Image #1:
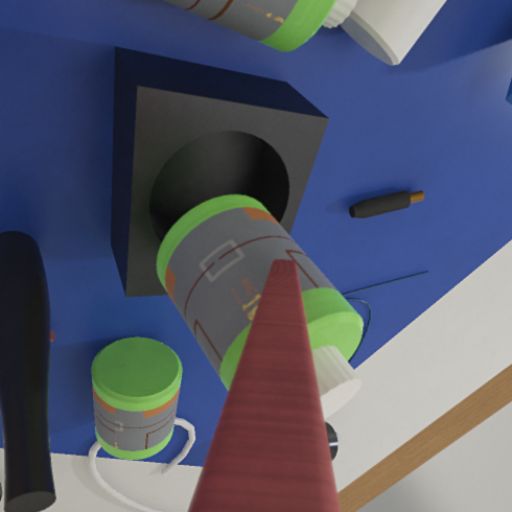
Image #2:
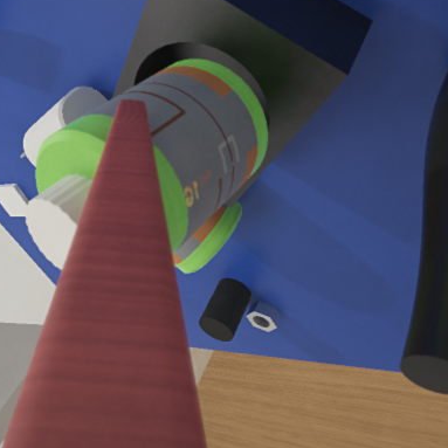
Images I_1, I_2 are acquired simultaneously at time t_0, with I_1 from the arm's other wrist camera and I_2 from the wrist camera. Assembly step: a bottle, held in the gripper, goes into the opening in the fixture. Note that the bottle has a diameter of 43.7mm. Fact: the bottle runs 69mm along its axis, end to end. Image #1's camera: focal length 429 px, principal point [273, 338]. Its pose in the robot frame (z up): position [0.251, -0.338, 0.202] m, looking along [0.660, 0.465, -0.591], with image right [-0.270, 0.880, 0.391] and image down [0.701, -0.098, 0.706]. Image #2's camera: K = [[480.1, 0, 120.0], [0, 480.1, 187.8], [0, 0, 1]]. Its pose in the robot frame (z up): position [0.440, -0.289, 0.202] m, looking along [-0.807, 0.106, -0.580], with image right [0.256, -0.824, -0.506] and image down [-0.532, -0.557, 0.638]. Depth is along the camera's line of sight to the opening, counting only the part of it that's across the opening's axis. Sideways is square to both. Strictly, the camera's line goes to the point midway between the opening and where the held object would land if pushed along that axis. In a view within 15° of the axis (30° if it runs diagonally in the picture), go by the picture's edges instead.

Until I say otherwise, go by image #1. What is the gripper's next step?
Swing the bottle's tail end 6° left and 10° towards the camera, pivoting on its leading end. Shift the bottle 10 mm right and 4 mm towards the camera. Then slide it straight in.
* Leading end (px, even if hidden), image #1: [214, 246]
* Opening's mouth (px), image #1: [223, 205]
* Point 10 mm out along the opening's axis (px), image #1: [232, 220]
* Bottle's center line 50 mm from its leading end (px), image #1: [293, 354]
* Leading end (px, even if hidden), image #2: [207, 123]
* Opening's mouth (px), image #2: [197, 110]
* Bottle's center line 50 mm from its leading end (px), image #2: [107, 199]
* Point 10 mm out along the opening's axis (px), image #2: [185, 126]
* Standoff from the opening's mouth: 13 mm
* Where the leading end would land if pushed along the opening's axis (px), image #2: [221, 102]
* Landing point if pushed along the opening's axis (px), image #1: [203, 226]
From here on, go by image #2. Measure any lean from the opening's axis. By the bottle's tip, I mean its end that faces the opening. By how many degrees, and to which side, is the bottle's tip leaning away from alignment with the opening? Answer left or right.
11 degrees, right
